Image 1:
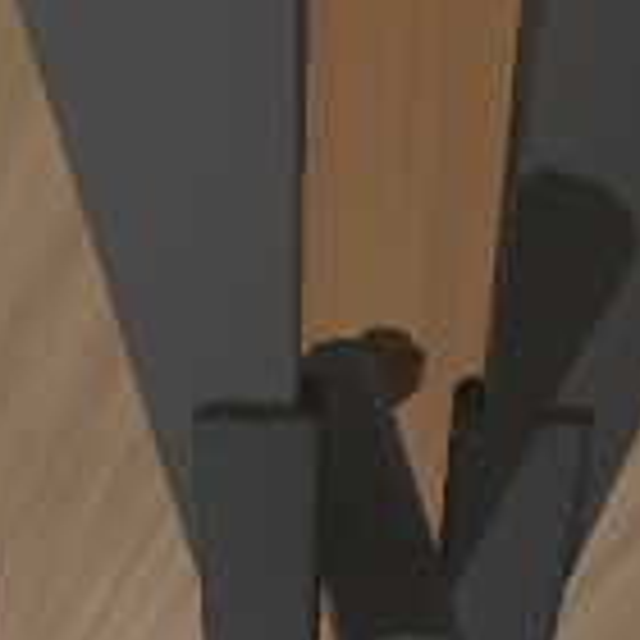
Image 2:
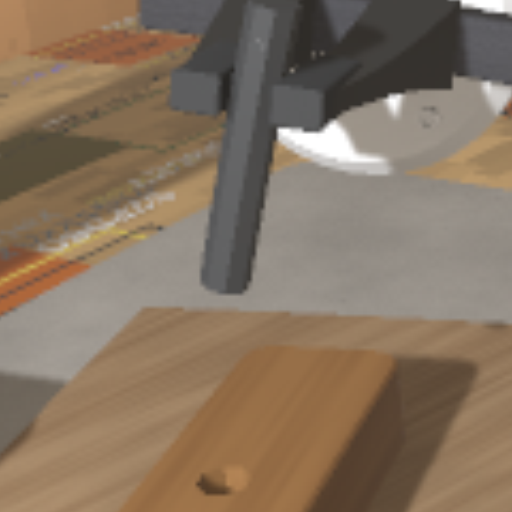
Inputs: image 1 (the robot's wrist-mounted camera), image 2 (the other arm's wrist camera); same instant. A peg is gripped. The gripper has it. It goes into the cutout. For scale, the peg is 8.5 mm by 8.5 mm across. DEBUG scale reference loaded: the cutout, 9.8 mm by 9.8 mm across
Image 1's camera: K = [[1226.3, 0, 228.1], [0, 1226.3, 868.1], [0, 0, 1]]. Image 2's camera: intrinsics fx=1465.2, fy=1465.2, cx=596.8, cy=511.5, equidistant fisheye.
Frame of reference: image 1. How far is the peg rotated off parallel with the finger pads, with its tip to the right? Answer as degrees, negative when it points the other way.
-7
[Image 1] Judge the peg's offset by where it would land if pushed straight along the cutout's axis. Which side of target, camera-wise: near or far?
Near.
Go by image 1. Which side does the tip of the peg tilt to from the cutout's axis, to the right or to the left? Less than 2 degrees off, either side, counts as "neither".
left
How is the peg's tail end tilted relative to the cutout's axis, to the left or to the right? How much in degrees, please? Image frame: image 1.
right, 15 degrees
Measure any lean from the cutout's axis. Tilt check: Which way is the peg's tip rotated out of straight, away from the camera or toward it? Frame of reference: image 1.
The tip is rotated 7° away from the camera.
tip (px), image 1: (336,382)
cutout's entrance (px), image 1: (384,367)
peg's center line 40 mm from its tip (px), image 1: (384,591)
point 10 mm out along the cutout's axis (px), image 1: (371,400)
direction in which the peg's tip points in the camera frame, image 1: [-0.03, -0.68, 0.73]
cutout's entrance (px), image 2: (224,480)
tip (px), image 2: (224,282)
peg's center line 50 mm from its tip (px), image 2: (272,18)
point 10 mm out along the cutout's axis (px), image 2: (216,432)
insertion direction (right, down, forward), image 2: [0.01, 0.84, 0.53]
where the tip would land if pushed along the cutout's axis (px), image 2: (248,448)
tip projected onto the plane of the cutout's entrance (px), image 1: (391,268)
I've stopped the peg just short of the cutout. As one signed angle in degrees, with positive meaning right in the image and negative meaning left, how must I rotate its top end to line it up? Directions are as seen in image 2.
-15°
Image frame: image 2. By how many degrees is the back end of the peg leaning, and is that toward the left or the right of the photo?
15°, toward the right.
